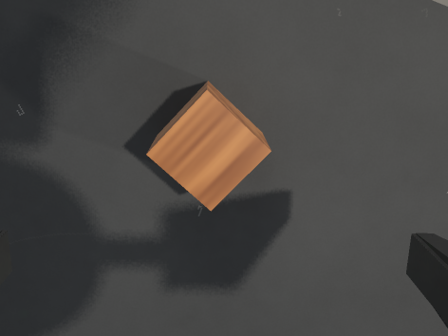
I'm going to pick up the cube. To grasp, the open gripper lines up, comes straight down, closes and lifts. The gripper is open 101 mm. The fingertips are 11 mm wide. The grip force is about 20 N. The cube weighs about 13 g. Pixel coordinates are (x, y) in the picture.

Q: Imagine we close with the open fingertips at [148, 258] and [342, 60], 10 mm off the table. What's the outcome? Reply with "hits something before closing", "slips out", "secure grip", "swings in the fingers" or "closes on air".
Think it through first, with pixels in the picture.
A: Way in: clear.
The fingers overlap it by 18 mm from their tips.
Width at the pads: 27 mm
Once gripped, the pads press on it head-on.
Weight: about 13 g
Center of mass: [209, 142], 13 mm horizontally from the middle of where it's gripped
The pads can hold that.
Answer: secure grip
